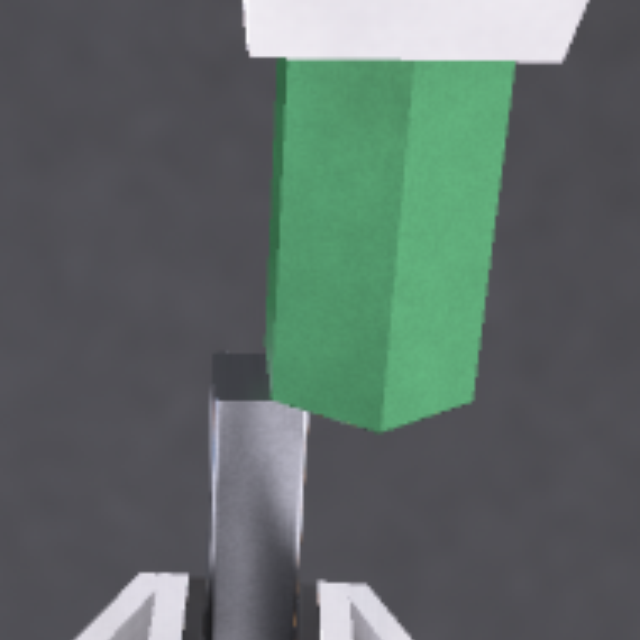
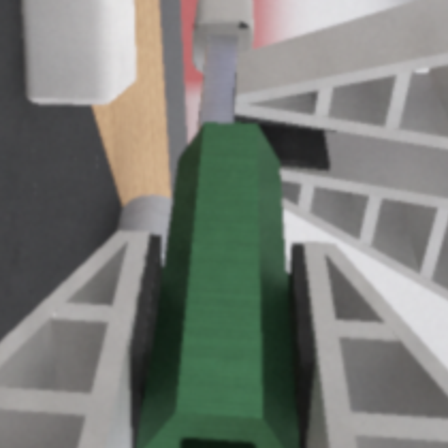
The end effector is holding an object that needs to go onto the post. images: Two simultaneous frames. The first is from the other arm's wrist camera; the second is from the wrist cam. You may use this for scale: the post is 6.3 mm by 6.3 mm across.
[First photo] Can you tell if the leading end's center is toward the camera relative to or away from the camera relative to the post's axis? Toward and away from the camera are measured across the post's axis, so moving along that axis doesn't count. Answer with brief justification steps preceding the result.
The first photo: leading end at (364,375), post at (259,376)
The second photo: leading end at (228,159), post at (212,191)
Let g be the gap along the axis, d the offset away from the first photo's camera, and s the offset to the right in the first photo
s ≈ 7.0 mm
In the first photo it looks 0.4 mm out along the axis: 0.86 g + 0.5 d - 0.02 s = 0.4
In the second photo it looks 2.0 mm across the axis (right is positive): -1.0 d + 0.09 s = 2.0
Solving: g = 1.4 mm, d = -1.4 mm
Answer: toward
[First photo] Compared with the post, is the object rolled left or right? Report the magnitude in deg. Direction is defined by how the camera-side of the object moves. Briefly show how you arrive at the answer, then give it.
Across its leading end, its midline runs from (267,374) to (460,375)
Matched to the post, that would run from (267,374) to (460,375)
So it's rolled about 0°
Answer: 0°
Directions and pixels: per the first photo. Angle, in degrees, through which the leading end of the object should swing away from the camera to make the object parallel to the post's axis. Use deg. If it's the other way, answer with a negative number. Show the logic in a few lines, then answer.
If it were straight, the object would be seen about 60° from end-on
It's seen about 60° from end-on
Its tail end leans 60 - 60 = 0°
Answer: 0
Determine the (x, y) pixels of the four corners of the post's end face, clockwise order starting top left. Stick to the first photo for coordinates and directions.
(211,352), (302,353), (310,401), (213,400)
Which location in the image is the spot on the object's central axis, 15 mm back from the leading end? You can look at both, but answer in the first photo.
(382,160)
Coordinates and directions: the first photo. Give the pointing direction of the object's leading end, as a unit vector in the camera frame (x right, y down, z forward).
[-0.02, 0.91, 0.42]
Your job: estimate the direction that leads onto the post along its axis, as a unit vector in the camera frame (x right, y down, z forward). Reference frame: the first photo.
[-0.02, 0.91, 0.42]
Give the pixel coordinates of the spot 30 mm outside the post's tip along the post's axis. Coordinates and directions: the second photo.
(202,348)
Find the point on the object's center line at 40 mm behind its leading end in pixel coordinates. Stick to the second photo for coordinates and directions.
(220,391)
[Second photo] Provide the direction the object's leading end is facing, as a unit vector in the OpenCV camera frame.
[0.08, -0.41, 0.91]
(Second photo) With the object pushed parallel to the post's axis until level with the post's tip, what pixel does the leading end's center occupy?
(229,153)
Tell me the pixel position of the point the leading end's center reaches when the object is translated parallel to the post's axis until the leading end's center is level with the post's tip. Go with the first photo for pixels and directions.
(362,394)
